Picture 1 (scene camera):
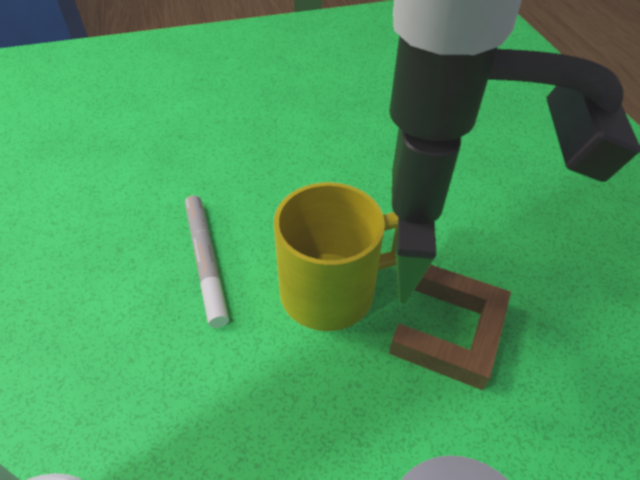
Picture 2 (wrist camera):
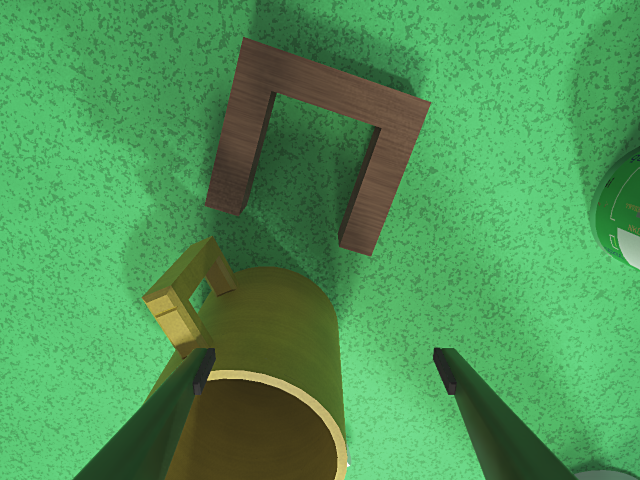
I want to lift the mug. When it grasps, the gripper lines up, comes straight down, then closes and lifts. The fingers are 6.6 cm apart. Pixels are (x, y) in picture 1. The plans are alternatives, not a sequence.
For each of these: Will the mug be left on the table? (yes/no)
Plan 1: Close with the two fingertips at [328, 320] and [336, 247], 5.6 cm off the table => no
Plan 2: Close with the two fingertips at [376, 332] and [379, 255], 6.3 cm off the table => yes
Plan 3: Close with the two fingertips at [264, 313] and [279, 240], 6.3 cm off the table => yes
